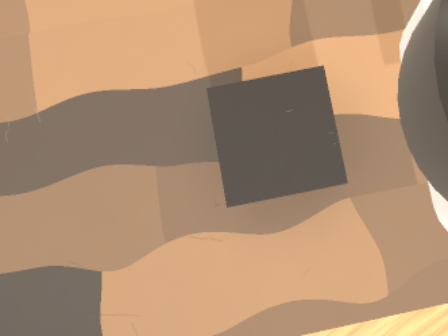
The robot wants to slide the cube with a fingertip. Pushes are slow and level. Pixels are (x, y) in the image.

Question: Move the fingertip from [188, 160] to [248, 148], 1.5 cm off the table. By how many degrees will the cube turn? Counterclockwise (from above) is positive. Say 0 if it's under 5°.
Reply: 0
